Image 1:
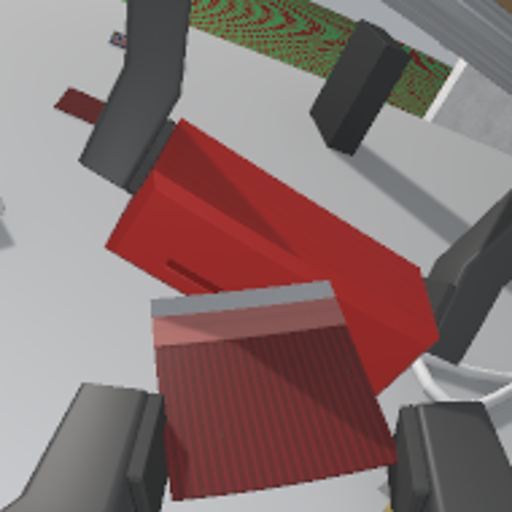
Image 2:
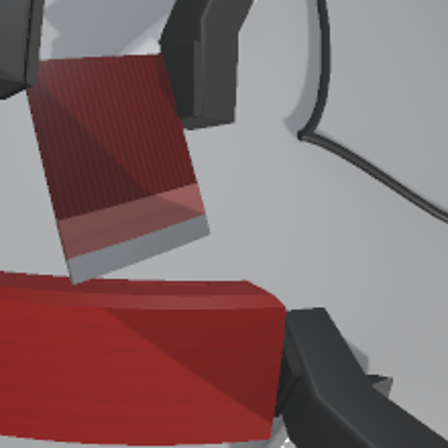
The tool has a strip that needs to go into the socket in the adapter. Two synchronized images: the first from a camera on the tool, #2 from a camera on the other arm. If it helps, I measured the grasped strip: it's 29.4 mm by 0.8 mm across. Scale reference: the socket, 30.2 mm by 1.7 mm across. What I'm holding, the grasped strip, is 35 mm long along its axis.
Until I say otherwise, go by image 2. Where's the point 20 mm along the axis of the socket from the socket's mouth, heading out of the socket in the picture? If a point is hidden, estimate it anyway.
x=130, y=172
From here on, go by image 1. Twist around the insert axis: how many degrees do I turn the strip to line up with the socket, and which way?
32°, clockwise
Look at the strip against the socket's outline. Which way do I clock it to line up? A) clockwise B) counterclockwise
A
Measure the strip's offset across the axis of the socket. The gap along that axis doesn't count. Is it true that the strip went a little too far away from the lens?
No
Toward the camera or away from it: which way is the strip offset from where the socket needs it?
Toward
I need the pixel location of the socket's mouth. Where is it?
x=241, y=305
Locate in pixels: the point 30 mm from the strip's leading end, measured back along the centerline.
x=281, y=449
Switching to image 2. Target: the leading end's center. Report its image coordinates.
x=148, y=257
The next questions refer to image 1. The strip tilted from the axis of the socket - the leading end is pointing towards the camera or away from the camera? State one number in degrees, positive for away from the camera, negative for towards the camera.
-6
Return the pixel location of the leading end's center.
x=241, y=292
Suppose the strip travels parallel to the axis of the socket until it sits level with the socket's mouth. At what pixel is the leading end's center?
x=243, y=273
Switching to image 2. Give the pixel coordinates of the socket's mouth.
x=125, y=282
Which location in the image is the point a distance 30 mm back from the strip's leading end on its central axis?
x=105, y=86
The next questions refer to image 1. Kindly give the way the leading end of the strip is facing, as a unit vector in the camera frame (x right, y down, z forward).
[-0.24, -0.49, 0.84]
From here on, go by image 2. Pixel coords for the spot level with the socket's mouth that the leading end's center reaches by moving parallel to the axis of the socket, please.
x=147, y=289
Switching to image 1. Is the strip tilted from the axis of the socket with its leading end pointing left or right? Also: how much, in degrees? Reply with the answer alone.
Left, 16°
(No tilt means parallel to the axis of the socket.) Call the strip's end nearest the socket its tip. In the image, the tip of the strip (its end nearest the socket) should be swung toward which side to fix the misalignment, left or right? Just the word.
right
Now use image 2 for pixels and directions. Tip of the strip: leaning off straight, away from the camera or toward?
Away
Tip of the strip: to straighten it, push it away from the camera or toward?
Toward
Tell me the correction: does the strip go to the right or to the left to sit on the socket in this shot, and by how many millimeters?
To the left, 3.8 millimeters
